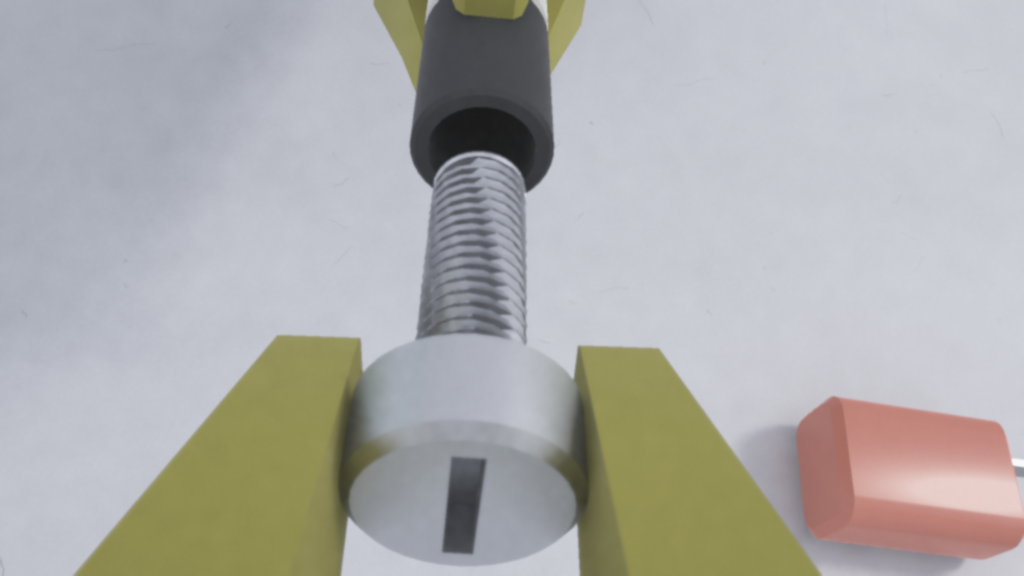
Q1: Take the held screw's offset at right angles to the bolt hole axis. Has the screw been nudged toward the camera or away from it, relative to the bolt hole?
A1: Away from it

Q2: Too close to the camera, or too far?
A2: Too far.

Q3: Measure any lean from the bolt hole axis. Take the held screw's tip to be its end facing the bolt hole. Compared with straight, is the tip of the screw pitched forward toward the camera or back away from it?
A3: The tip is pitched back away from the camera.

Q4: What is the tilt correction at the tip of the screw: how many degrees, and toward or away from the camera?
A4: 2° toward the camera

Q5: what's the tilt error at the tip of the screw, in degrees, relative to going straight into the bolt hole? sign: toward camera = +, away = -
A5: -2°
